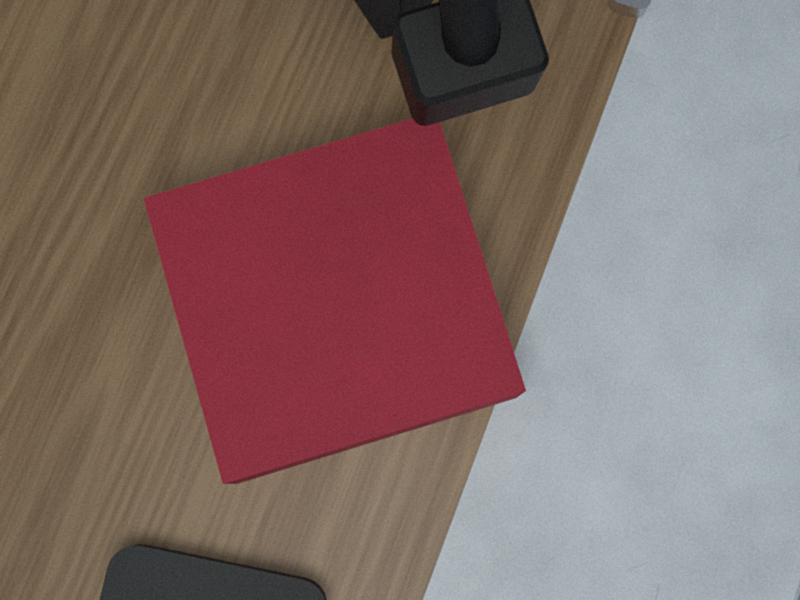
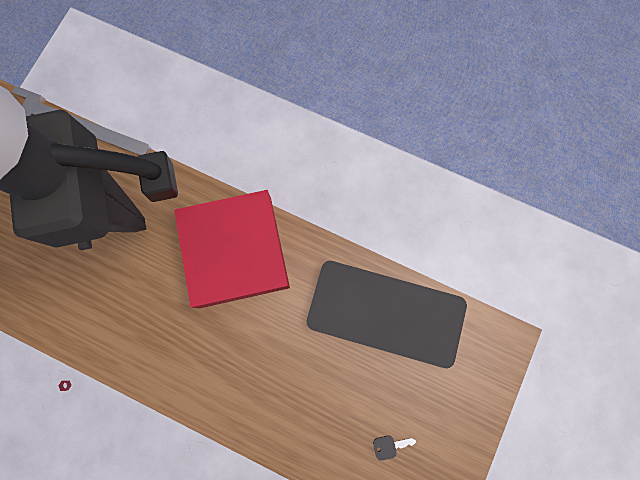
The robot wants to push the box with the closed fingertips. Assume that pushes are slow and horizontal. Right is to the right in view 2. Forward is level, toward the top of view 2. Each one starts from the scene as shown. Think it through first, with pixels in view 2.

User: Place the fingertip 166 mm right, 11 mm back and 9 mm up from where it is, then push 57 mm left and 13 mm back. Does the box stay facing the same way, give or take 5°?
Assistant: Center of mass: (233, 249)
Path: (296, 233) to (240, 245)
Looking along the push, its line passes 2 mm right of the center of mass.
That leaves almost no lever to turn it.
Answer: Yes.

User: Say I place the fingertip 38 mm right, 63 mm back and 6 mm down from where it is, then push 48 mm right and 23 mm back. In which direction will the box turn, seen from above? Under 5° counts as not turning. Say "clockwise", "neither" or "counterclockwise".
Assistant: Center of mass: (233, 249)
Path: (174, 285) to (219, 307)
Looking along the push, its line passes 59 mm right of the center of mass.
Pushing on the right turns it counterclockwise.
Answer: counterclockwise

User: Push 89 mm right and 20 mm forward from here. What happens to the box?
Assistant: Center of mass: (233, 249)
Path: (140, 225) to (225, 206)
Looking along the push, its line passes 48 mm left of the center of mass.
Pushing on the left turns it clockwise.
Answer: It slides, and turns clockwise by about 35° (seen from above).
